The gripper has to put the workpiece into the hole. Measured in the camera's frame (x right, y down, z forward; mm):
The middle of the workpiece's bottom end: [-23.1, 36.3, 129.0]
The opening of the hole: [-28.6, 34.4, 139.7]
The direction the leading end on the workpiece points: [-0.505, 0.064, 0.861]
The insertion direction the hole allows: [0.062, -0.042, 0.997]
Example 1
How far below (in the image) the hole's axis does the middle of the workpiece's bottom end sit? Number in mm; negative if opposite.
2
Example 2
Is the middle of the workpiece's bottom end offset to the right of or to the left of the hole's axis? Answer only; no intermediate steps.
right
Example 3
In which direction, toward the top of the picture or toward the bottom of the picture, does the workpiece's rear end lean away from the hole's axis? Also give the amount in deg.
6° up
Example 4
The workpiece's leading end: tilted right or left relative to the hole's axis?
left
